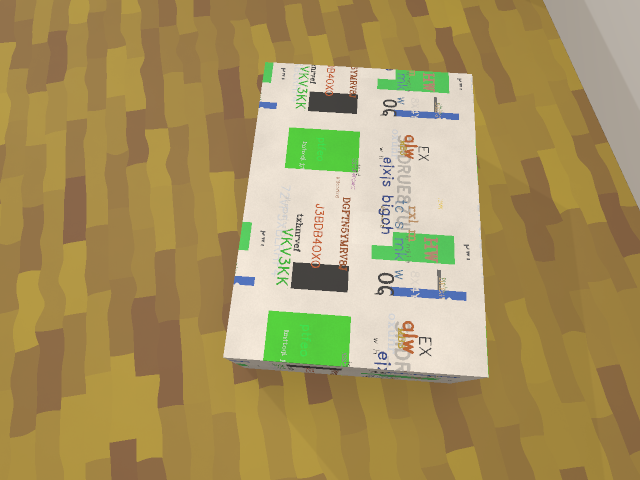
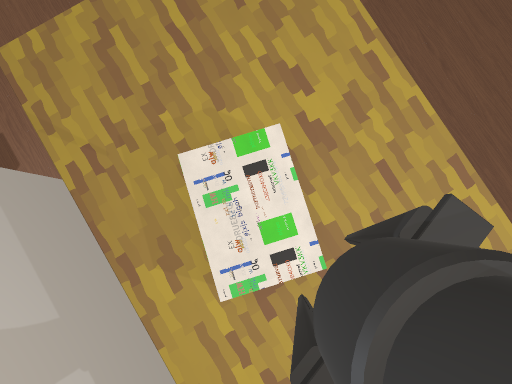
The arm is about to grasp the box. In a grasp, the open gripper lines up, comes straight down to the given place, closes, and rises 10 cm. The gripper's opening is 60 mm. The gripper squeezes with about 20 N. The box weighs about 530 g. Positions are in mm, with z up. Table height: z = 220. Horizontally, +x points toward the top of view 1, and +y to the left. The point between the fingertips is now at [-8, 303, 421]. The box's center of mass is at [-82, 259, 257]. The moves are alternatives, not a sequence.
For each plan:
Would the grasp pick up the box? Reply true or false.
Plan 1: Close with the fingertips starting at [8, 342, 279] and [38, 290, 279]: false
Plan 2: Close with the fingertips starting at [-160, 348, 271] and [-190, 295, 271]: false
